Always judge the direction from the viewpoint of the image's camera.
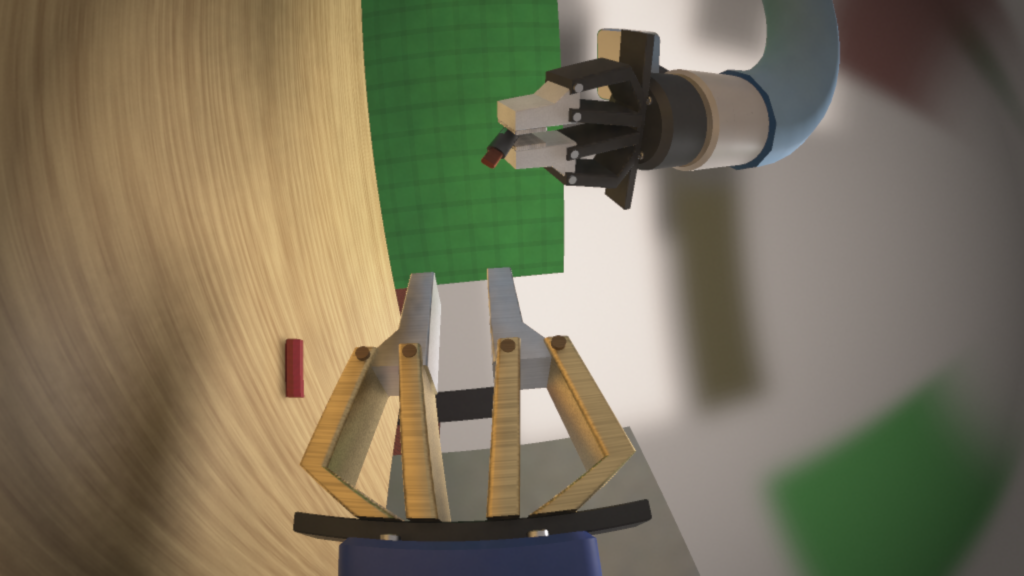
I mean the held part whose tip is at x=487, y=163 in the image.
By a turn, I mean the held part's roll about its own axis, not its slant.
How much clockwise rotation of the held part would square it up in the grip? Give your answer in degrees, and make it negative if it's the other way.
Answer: -30.1
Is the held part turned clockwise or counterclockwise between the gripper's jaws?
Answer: Clockwise
